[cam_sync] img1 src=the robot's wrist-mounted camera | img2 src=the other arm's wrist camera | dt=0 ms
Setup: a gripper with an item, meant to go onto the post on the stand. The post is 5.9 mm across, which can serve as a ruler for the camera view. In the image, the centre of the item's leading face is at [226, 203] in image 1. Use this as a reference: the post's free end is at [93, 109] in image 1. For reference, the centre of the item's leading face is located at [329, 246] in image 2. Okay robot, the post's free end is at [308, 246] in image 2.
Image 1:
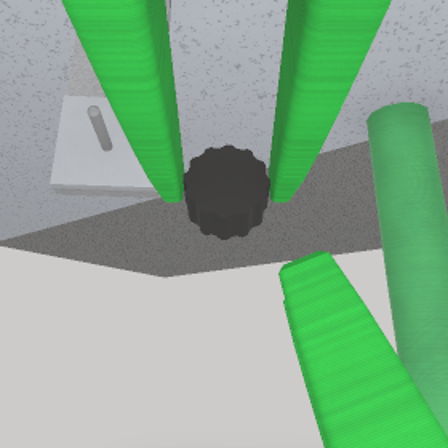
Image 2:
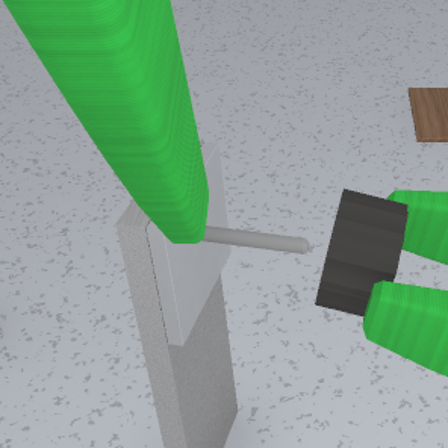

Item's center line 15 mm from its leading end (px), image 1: [226, 182]
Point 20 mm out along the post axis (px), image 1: [83, 85]
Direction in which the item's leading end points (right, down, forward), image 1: [0.00, 0.55, 0.83]
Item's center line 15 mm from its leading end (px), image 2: [385, 260]
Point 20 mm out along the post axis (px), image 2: [362, 253]
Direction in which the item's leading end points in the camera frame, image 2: [-0.97, -0.24, -0.01]
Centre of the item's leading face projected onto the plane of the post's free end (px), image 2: [246, 236]
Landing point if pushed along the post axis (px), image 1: [222, 219]
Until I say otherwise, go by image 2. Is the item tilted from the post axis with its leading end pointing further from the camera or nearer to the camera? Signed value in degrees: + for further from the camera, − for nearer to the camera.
-11
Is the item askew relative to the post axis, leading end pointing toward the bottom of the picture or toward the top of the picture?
Up
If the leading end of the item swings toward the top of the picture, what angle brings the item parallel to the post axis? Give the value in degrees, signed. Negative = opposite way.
-7
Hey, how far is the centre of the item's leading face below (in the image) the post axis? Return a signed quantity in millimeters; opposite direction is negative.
-0.8
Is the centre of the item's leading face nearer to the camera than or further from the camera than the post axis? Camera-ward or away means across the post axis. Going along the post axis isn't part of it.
Nearer
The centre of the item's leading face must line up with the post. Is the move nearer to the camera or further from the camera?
Further
